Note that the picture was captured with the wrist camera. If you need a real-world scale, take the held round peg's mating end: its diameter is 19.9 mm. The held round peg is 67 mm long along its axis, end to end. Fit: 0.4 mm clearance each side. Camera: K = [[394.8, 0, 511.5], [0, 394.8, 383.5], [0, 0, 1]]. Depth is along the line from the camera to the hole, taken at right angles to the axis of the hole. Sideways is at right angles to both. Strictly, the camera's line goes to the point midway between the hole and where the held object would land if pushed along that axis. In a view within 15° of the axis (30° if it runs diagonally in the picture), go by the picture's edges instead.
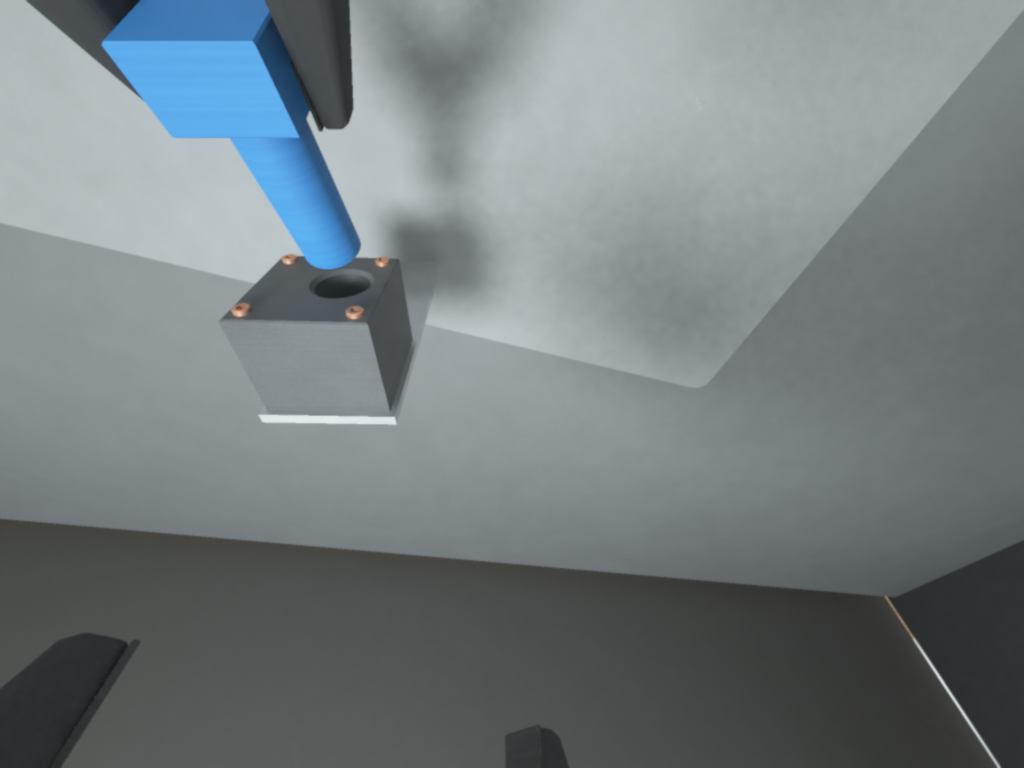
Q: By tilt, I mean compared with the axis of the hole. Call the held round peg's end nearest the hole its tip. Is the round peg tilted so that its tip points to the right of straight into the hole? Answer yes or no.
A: yes

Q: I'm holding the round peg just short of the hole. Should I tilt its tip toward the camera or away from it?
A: Toward the camera.

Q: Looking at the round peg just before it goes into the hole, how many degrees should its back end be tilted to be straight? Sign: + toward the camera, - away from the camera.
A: -19°
